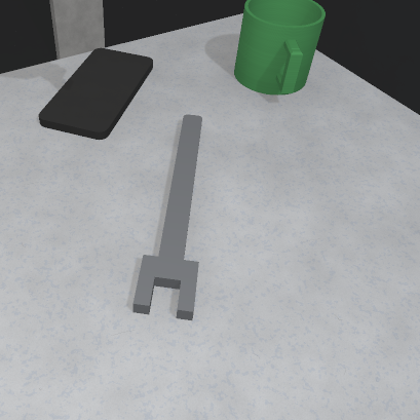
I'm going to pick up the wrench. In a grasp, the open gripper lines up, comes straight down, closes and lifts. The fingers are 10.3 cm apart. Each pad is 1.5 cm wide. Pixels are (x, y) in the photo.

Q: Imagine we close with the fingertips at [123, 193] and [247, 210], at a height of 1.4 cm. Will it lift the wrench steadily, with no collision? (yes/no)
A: no
